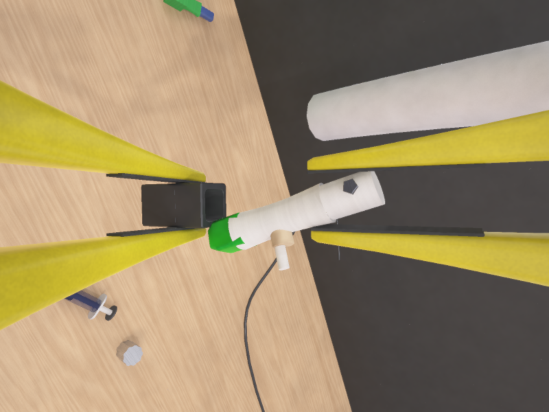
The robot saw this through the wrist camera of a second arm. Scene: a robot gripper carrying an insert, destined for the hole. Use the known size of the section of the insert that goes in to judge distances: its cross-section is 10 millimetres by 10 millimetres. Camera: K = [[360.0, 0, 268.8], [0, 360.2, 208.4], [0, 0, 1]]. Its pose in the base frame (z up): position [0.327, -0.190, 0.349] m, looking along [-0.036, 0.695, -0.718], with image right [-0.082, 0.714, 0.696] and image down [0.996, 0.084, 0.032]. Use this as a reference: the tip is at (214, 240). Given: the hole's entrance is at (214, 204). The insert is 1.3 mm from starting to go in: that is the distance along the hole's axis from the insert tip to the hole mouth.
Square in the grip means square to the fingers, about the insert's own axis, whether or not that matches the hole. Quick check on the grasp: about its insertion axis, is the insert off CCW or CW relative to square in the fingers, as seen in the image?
CW
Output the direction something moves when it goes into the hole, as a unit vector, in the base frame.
[0.05, -0.34, -0.94]
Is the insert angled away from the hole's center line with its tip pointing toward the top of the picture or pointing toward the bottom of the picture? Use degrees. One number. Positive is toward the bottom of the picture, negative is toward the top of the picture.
18
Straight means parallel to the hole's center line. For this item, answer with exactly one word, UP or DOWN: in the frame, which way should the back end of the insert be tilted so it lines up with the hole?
DOWN
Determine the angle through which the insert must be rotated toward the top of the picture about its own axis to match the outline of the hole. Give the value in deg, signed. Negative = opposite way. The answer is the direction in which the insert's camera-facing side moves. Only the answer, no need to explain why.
-14
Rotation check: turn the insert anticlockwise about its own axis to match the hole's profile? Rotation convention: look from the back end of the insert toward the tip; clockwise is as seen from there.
yes
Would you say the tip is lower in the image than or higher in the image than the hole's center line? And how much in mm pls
lower, 11.7 mm
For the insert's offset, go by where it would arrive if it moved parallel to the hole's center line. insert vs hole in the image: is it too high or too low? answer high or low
low
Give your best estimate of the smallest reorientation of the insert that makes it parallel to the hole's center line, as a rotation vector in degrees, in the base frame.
[0, 17, -6]
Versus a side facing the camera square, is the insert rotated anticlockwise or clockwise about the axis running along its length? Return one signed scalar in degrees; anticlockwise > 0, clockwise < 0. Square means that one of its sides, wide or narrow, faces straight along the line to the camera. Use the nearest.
-18
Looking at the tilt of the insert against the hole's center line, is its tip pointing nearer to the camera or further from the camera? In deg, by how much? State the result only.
nearer, 1°
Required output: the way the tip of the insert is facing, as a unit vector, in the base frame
[0.36, -0.32, -0.88]
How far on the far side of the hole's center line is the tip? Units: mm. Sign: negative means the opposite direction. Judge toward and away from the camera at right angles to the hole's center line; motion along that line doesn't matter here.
-1.2
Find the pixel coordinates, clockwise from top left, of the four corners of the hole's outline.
(205, 188), (223, 188), (224, 219), (205, 221)
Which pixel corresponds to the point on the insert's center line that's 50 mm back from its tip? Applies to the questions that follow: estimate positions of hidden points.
(361, 191)
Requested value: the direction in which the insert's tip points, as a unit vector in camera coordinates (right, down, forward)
[-0.87, 0.30, 0.39]
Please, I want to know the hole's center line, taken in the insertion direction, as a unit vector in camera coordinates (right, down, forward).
[-0.90, -0.01, 0.44]
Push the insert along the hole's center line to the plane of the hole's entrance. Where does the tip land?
(211, 239)
